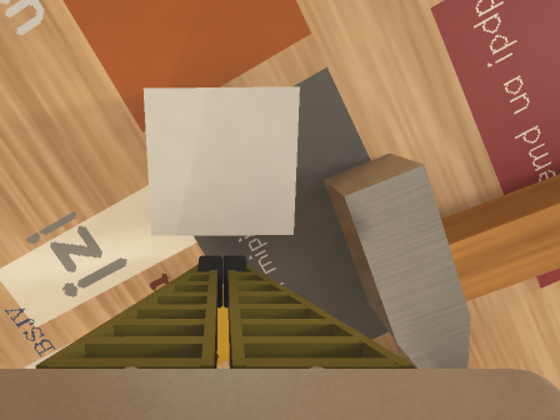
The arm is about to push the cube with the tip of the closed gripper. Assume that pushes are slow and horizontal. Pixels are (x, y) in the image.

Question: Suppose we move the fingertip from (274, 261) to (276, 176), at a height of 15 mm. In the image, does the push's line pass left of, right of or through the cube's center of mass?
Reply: Right of it

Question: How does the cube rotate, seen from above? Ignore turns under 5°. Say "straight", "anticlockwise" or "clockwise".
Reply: anticlockwise
